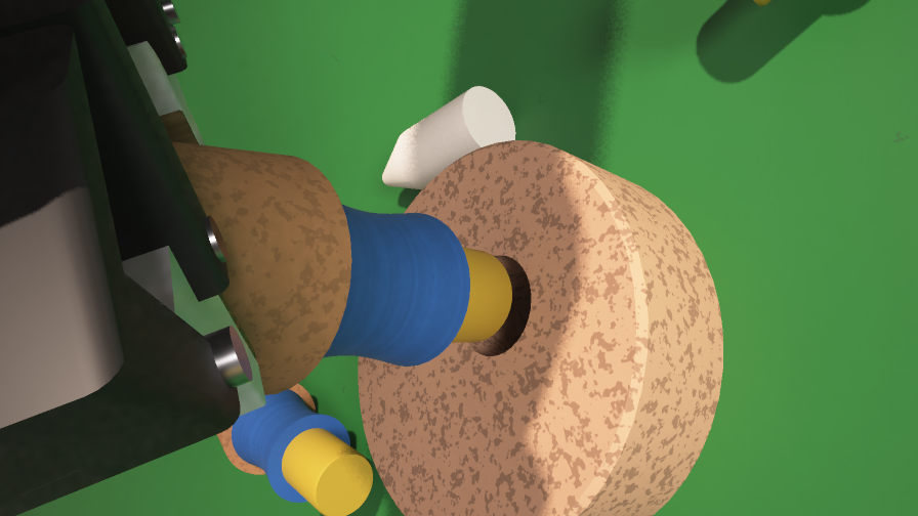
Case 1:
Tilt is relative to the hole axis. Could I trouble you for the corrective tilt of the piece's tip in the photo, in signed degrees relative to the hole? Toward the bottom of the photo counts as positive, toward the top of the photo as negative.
+3°

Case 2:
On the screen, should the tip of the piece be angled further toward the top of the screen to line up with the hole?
No

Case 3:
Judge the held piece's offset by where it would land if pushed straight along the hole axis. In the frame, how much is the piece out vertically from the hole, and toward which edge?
1.2 mm, toward the top edge

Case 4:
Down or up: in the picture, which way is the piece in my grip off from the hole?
up

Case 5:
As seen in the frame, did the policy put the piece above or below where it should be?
Above

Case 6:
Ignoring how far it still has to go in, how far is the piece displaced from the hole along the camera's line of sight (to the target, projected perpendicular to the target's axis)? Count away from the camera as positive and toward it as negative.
+1.5 mm

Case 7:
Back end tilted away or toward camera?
toward

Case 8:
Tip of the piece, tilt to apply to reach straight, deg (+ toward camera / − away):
15°
